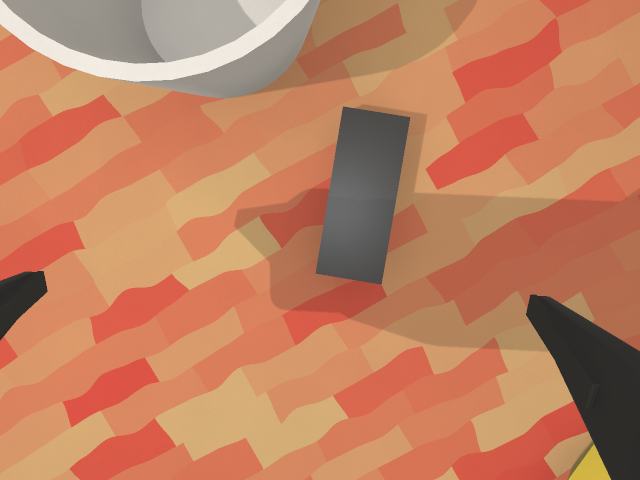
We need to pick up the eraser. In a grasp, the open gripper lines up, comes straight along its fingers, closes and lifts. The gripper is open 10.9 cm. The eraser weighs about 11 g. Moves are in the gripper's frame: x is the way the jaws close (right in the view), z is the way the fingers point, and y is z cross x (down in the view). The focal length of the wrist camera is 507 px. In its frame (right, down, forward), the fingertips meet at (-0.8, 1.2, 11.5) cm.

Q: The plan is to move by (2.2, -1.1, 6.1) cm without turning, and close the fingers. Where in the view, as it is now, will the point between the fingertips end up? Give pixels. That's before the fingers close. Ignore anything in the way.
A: (371, 176)

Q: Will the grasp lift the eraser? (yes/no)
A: yes

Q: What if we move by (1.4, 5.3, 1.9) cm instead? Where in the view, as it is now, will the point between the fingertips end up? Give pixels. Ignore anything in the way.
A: (337, 417)

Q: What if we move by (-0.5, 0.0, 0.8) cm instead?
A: (266, 276)
